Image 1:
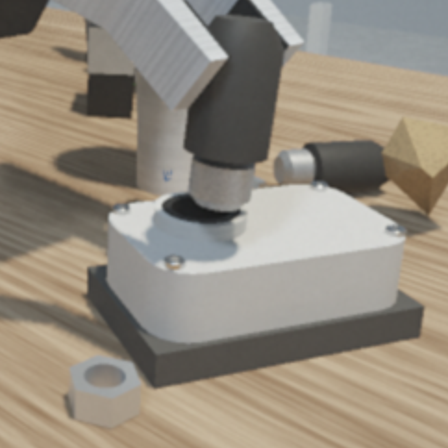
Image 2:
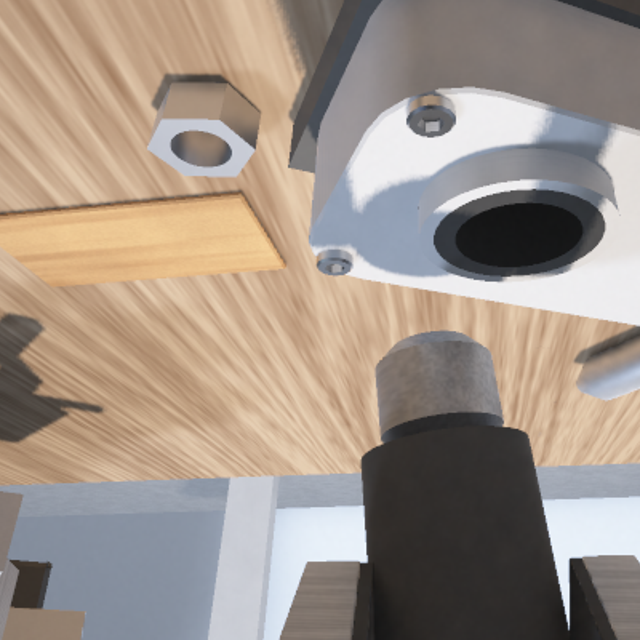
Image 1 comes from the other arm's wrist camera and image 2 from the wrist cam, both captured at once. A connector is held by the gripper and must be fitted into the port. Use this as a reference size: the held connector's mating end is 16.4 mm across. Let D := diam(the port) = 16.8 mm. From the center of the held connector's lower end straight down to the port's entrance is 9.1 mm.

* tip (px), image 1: (217,203)
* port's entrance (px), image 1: (200,208)
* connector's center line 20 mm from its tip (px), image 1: (228,129)
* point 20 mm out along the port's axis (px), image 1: (205,141)
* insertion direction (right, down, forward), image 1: [-0.02, 0.96, 0.28]
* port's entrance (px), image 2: (518,237)
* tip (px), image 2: (431,347)
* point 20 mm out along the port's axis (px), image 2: (537,389)
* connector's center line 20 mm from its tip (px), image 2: (452,502)
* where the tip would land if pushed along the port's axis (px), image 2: (429,288)
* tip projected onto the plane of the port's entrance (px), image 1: (215,235)

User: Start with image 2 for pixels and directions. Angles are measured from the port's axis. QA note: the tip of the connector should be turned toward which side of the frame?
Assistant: Right

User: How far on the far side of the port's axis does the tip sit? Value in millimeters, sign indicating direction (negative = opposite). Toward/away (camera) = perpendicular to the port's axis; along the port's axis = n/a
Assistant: 13.6

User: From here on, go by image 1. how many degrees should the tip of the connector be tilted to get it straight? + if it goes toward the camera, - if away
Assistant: -4°

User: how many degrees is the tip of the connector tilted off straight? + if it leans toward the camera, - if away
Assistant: +4°
